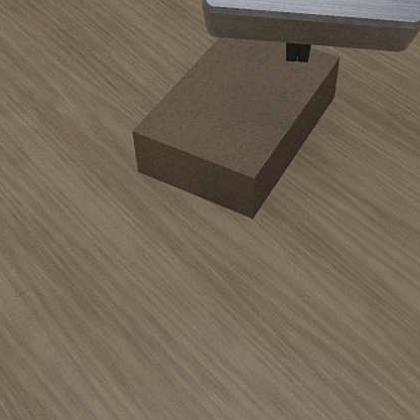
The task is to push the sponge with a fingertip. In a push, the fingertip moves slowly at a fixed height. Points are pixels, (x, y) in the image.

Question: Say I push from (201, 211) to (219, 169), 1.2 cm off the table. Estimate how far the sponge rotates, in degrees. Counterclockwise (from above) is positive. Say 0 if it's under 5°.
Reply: 0
